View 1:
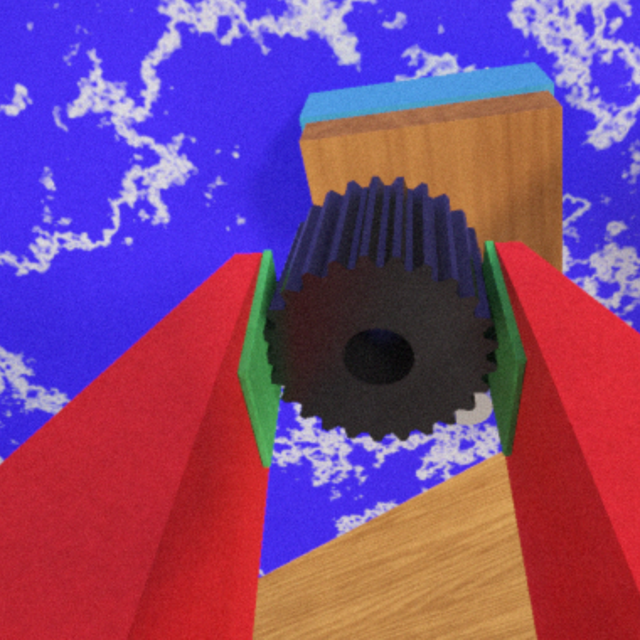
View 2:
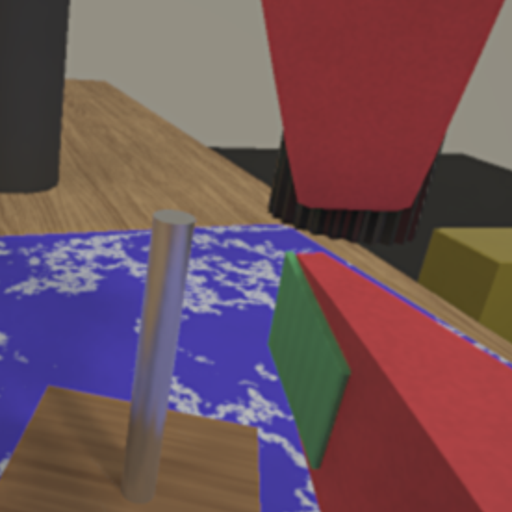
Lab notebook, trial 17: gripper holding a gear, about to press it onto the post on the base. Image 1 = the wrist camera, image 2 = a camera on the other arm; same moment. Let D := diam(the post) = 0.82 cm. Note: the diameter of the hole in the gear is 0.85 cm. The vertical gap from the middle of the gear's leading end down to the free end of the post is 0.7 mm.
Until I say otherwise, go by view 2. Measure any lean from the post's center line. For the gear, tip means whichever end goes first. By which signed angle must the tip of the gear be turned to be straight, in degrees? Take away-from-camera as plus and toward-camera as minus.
+2.2°

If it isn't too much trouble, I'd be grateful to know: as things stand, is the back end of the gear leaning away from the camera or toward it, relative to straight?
Away

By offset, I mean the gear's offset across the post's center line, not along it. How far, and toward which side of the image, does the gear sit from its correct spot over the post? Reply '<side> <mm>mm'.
right 31mm

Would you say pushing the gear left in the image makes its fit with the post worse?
No

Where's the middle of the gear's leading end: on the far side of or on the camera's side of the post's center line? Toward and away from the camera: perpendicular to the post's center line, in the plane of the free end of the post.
far side

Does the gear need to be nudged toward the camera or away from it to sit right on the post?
Toward it
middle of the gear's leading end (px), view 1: [386, 262]
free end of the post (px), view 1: [469, 408]
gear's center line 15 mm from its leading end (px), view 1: [381, 324]
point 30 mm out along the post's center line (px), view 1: [496, 578]
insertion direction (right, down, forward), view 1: [0.00, -0.48, 0.88]
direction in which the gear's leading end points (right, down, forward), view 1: [0.04, -0.48, 0.88]
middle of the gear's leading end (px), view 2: [339, 220]
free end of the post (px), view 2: [174, 216]
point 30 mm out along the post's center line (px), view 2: [196, 53]
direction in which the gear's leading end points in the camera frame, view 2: [-0.09, 0.93, 0.35]
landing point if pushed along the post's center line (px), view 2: [338, 224]
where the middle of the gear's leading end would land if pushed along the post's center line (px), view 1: [386, 260]

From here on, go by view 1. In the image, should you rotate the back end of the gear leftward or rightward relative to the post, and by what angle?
Rightward, 2.2°
